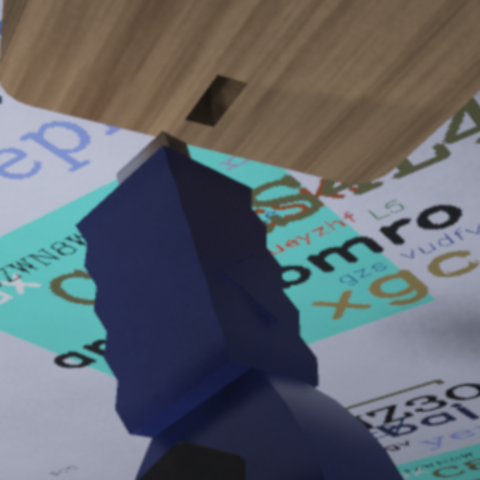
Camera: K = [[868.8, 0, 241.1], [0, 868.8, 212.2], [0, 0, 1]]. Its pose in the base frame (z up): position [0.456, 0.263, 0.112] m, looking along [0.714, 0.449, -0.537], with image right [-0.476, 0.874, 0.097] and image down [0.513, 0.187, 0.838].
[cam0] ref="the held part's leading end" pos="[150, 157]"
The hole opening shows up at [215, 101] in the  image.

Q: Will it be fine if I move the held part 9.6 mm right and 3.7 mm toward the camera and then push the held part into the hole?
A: No. Tilt the held part's rear end 11° left and 5° away from the camera, pivoting on its leading end. Twist it 19° counterclockwise, as seen from its rear end. Then make that move, and push it straight in.

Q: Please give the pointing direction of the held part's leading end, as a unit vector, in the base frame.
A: [0.16, -0.12, -0.98]

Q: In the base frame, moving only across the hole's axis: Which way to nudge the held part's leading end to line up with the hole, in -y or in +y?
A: +y

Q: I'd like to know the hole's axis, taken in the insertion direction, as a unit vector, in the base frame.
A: [0.00, 0.00, -1.00]

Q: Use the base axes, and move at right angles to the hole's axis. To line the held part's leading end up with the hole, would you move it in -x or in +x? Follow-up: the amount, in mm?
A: -x, 7.8 mm

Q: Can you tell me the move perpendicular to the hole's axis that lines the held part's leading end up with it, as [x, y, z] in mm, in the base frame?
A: [-7.8, 6.7, 0.0]

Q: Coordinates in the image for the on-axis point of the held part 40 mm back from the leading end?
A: [228, 415]

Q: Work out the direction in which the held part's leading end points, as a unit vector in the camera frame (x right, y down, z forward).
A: [-0.28, -0.76, 0.59]

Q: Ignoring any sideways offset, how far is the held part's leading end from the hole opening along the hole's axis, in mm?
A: 6.0 mm

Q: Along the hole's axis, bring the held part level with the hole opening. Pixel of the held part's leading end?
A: [148, 123]

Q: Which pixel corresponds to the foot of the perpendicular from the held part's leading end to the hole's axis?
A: [219, 135]

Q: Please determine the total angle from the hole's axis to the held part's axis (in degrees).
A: 12°

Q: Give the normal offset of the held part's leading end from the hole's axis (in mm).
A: 10.3 mm
